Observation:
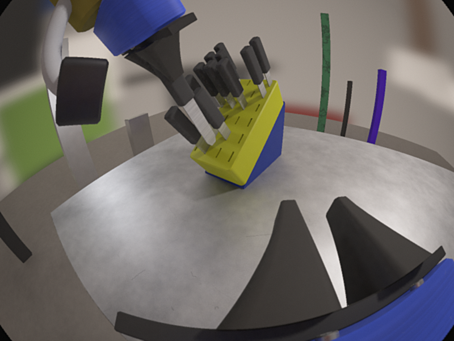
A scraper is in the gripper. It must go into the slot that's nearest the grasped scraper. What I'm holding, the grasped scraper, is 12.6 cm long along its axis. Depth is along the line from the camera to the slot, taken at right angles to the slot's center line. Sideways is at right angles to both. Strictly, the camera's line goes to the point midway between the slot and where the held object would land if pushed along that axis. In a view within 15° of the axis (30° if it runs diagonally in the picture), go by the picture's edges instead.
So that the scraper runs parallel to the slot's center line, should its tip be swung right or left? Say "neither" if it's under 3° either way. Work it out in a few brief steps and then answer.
Tip at (213, 143)
50 mm back along its center line: (195, 113)
If it were straight, that would be at (191, 118)
The difference has a component of 5.8 px right
At about 0.94 px/mm, that's 5.8 / 0.94 = 6.2 mm
Its tail end leans asin(6.2 / 50) = 7° that way, so its tip points left
Final answer: right

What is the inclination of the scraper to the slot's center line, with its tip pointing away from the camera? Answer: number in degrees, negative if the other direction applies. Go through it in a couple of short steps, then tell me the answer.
If it were straight, the scraper would be seen about 46° from end-on
It's seen about 49° from end-on
Its tail end leans 49 - 46 = 3° farther from the camera, so its tip points closer to the camera
Final answer: -3

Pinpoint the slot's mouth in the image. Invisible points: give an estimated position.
(218, 152)

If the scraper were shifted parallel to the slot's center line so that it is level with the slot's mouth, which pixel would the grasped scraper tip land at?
(221, 151)
